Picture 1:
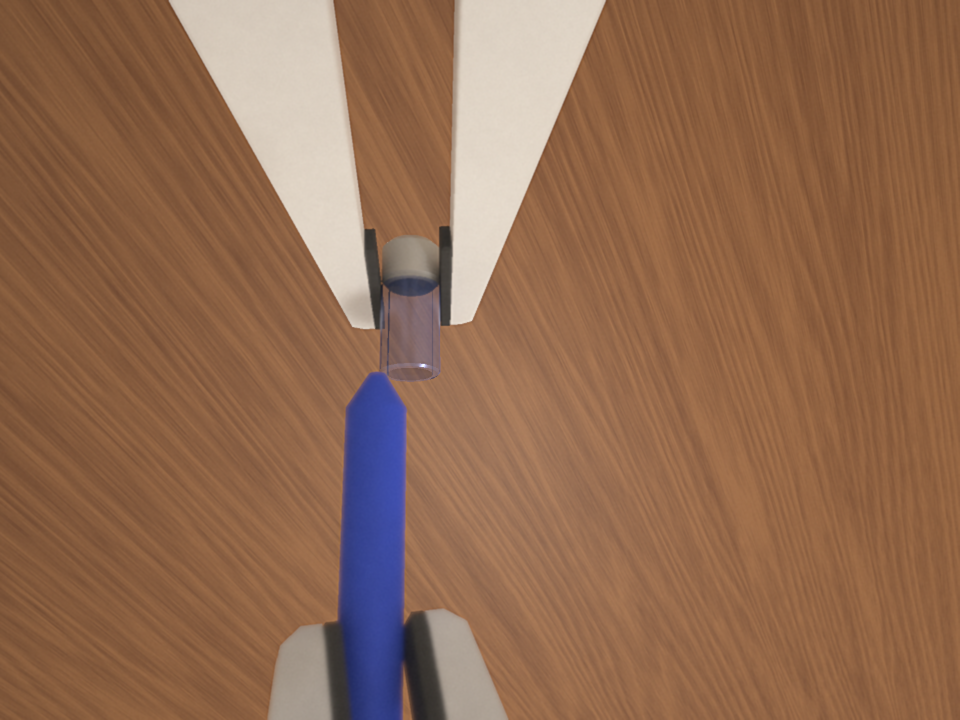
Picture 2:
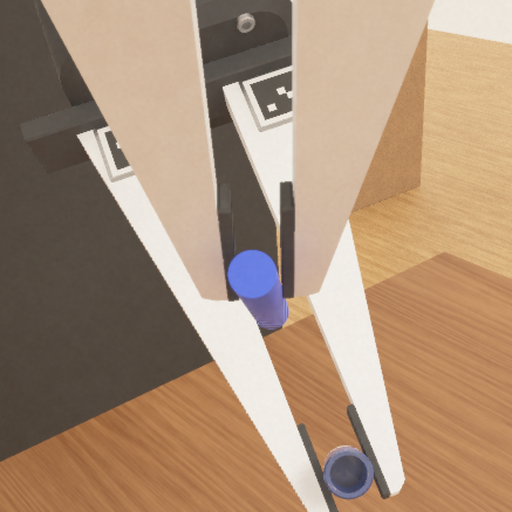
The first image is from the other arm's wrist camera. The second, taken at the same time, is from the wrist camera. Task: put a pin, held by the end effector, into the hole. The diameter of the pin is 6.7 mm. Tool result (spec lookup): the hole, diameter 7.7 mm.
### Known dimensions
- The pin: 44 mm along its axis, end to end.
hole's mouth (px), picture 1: (409, 374)
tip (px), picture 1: (377, 374)
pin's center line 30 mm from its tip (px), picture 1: (369, 660)
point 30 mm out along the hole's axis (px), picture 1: (408, 560)
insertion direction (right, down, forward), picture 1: [-0.02, -0.95, 0.30]
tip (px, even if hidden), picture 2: (272, 314)
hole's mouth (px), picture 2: (348, 474)
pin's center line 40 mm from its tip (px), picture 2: (254, 278)
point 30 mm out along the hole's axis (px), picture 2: (354, 486)
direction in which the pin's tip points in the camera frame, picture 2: [-0.02, 0.09, 1.00]
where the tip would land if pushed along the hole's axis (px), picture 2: (275, 321)
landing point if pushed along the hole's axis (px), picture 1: (379, 293)
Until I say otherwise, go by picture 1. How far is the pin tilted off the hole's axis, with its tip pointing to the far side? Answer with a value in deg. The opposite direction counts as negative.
-1
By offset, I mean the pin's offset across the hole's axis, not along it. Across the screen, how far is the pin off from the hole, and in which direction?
4 mm to the left
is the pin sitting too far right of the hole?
no
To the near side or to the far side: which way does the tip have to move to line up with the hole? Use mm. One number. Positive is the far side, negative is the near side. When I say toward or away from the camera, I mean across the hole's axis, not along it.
34
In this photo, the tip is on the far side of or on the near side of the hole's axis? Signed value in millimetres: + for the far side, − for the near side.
-34
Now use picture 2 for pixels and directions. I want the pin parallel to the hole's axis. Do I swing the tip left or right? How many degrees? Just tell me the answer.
0°
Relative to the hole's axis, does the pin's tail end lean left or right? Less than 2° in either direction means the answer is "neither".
neither
